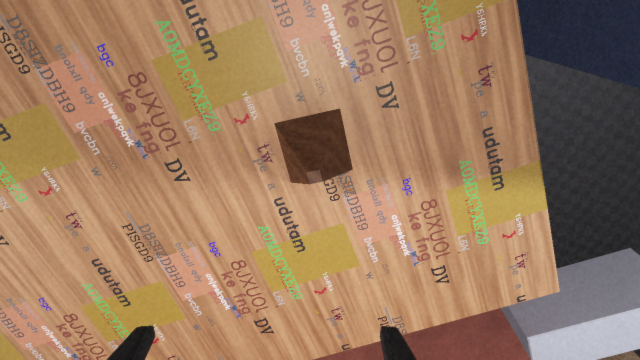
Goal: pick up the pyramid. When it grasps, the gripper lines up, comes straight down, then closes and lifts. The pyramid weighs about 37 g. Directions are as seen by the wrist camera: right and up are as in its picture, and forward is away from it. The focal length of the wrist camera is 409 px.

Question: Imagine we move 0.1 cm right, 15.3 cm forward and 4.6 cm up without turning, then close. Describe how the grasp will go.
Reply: The fingers miss it, and close on air.

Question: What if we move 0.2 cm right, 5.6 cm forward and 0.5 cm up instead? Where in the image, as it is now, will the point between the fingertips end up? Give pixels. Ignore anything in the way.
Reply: (285, 281)

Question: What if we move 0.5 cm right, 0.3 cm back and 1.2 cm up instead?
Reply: (280, 301)

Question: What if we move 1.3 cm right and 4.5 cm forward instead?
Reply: (305, 297)

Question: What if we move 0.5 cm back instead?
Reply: (266, 335)

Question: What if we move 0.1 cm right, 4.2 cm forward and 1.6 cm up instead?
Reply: (280, 266)

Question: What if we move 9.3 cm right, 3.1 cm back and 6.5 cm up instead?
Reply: (559, 155)
